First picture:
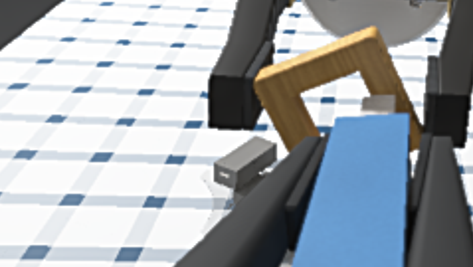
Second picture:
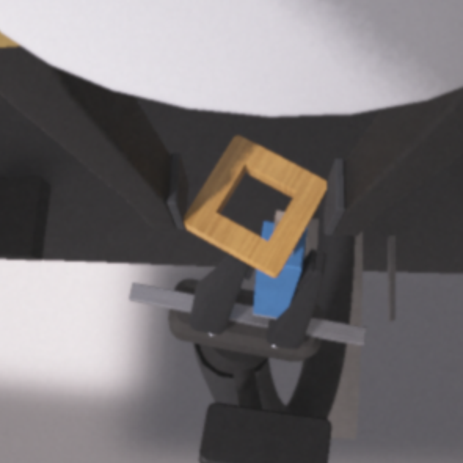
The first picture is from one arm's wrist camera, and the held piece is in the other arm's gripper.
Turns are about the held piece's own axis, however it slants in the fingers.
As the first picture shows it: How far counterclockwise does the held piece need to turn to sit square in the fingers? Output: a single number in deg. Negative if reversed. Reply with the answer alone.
-28
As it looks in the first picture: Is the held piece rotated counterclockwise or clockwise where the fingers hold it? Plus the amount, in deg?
Counterclockwise, 28°
